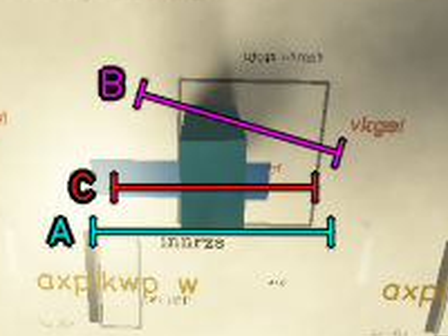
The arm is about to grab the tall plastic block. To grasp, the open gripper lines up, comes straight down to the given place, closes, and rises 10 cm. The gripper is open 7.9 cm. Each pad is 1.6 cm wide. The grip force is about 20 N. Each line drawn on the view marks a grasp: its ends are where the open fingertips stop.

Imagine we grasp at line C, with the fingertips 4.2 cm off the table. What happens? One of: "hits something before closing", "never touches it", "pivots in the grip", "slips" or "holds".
holds
